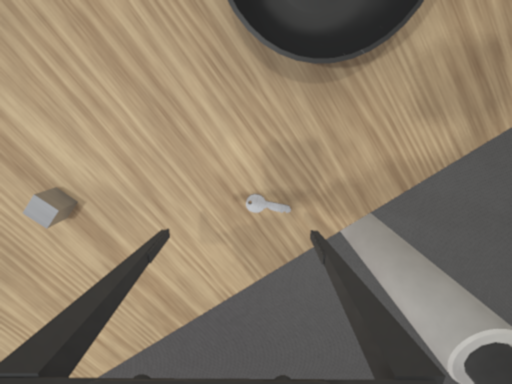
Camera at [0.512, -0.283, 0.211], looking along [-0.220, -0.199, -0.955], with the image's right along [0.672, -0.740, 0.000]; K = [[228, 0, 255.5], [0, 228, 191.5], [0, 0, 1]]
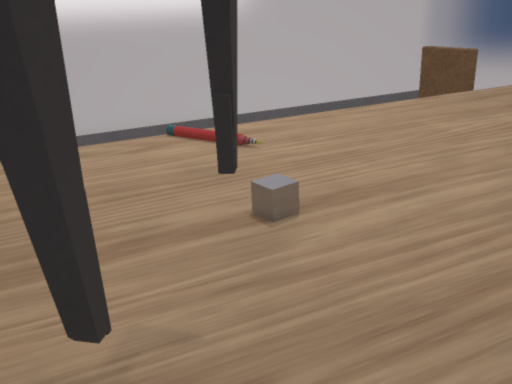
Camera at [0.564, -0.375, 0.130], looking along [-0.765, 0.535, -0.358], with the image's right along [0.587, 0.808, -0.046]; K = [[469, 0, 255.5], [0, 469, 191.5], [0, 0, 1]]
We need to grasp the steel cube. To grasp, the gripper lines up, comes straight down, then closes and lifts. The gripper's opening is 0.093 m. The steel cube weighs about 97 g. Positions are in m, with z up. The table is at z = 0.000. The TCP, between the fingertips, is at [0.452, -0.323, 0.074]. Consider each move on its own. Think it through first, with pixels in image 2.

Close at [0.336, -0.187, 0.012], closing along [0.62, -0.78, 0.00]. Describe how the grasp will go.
Open fingertips: [275, 227] and [303, 175]
Their height above the table: 0.012 m
Way in: clear.
The fingers overlap it by 0.011 m from their tips.
They meet a corner or a slope.
That's too steep for friction to hold.
Answer: It slips out as the fingers close.

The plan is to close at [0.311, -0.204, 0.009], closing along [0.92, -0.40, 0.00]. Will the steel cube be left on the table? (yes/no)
Open fingertips: [237, 177] and [264, 225]
Their height above the table: 0.009 m
Way in: clear.
The fingers overlap it by 0.014 m from their tips.
They only catch its edge, so the first finger pushes it aside.
Answer: yes

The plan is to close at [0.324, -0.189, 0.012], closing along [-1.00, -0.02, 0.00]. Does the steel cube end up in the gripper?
Open fingertips: [239, 177] and [325, 212]
Their height above the table: 0.012 m
Way in: clear.
The fingers overlap it by 0.011 m from their tips.
Width at the pads: 0.022 m
Once gripped, the pads press on it head-on.
Weight: about 97 g
Center of mass: [275, 197], 0.005 m horizontally from the middle of where it's gripped
The pads can hold that.
Answer: Yes

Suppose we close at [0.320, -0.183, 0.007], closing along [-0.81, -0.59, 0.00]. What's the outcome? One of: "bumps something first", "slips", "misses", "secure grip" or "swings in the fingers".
Open fingertips: [219, 191] and [346, 201]
Their height above the table: 0.007 m
Way in: clear.
The fingers overlap it by 0.016 m from their tips.
They meet a corner or a slope.
That's too steep for friction to hold.
Answer: slips

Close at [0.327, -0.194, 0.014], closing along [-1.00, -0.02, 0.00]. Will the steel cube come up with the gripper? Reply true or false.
Open fingertips: [235, 177] and [321, 214]
Their height above the table: 0.014 m
Way in: clear.
The fingers overlap it by 0.009 m from their tips.
Width at the pads: 0.022 m
Once gripped, the pads press on it head-on.
Weight: about 97 g
Center of mass: [275, 197], 0.001 m horizontally from the middle of where it's gripped
The pads can hold that.
Answer: true

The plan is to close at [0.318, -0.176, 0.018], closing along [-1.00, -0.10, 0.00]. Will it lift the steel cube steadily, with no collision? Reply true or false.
Open fingertips: [243, 165] and [336, 194]
Their height above the table: 0.018 m
Way in: clear.
Between the pads: nothing. They close 0.002 m to the side of it.
Answer: false

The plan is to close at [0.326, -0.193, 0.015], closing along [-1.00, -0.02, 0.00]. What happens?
Open fingertips: [236, 176] and [323, 212]
Their height above the table: 0.015 m
Way in: clear.
The fingers overlap it by 0.008 m from their tips.
Width at the pads: 0.022 m
Once gripped, the pads press on it head-on.
Weight: about 97 g
Center of mass: [275, 197], 0.000 m horizontally from the middle of where it's gripped
The pads can hold that.
Answer: It's held firmly, and lifts cleanly.

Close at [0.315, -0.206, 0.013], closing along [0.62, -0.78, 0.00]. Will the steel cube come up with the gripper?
Open fingertips: [228, 223] and [266, 173]
Their height above the table: 0.013 m
Way in: clear.
The fingers overlap it by 0.010 m from their tips.
They only catch its edge, so the first finger pushes it aside.
Answer: No
